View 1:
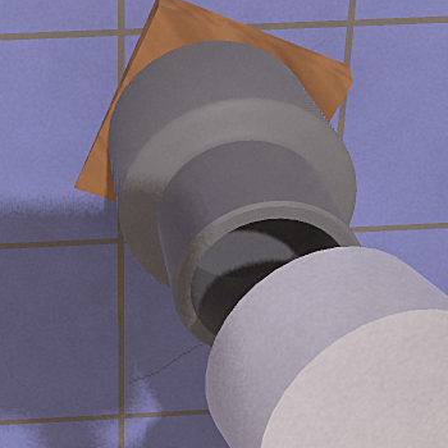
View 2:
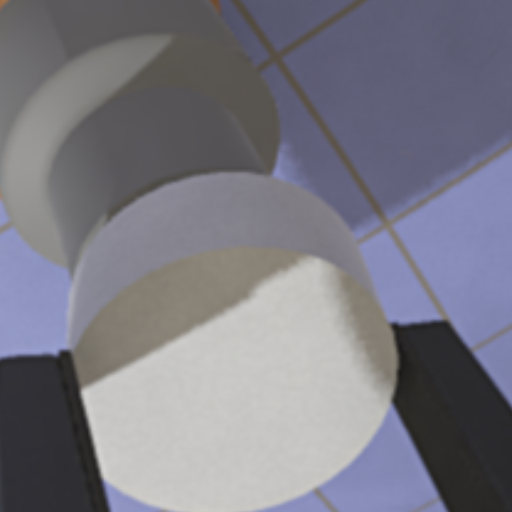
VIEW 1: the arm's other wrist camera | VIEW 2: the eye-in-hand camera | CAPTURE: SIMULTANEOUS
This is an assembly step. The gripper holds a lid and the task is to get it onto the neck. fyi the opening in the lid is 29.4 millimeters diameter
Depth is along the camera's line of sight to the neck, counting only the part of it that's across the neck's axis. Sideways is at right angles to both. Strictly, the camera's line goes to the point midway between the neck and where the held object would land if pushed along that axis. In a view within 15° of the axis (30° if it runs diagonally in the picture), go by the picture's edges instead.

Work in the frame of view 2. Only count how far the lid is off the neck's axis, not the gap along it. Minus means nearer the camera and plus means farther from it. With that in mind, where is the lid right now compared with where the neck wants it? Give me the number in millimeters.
-4.5 mm
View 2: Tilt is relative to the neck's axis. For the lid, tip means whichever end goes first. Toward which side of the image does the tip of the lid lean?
Right
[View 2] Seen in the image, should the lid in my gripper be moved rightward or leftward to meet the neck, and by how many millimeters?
Leftward, 1.5 mm
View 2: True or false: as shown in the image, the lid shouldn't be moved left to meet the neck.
False
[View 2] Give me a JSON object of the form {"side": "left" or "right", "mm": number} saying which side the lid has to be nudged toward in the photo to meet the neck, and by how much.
{"side": "left", "mm": 1.5}
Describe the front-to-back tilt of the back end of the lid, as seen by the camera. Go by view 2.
Leaning toward the camera
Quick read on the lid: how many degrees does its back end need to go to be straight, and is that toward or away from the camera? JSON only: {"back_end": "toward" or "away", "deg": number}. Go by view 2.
{"back_end": "away", "deg": 11.8}
